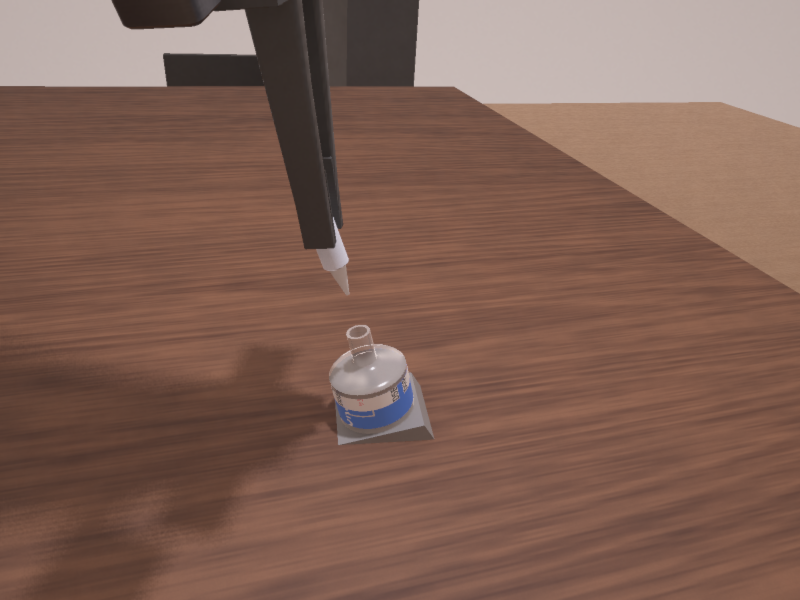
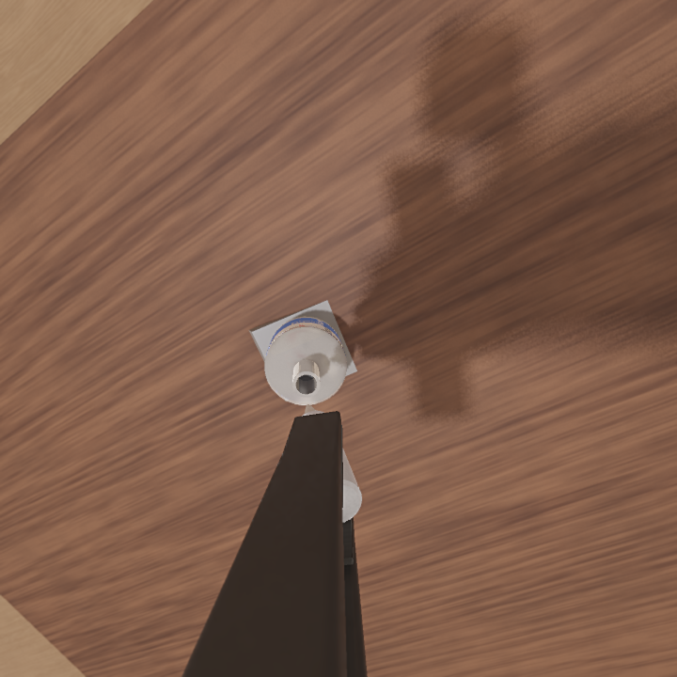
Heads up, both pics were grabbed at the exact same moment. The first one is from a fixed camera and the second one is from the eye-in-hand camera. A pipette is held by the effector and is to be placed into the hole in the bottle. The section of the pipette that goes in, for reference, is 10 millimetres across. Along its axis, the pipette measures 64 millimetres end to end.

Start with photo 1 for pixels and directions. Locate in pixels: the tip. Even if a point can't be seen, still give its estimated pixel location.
(347, 294)
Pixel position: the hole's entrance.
(358, 331)
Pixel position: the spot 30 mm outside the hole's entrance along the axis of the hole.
(346, 286)
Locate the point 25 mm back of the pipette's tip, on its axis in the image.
(332, 254)
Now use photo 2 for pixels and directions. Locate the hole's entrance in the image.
(306, 384)
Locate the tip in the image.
(308, 406)
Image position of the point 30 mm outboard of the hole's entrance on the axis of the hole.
(306, 410)
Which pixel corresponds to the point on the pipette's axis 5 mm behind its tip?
(309, 411)
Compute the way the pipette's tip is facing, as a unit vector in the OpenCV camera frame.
[-0.20, -0.24, 0.95]
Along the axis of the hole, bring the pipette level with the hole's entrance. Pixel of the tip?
(307, 385)
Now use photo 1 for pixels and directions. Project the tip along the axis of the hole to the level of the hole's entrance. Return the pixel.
(357, 331)
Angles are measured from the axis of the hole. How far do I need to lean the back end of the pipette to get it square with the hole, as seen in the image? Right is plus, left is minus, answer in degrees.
6°
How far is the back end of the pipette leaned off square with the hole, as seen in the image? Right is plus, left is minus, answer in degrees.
-6°
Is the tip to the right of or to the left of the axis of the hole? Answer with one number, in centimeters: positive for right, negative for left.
-0.05
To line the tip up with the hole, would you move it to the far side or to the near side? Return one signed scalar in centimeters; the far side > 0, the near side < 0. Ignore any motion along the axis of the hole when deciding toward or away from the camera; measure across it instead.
-0.07
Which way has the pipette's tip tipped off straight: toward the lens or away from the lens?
Toward the lens, by 3°.
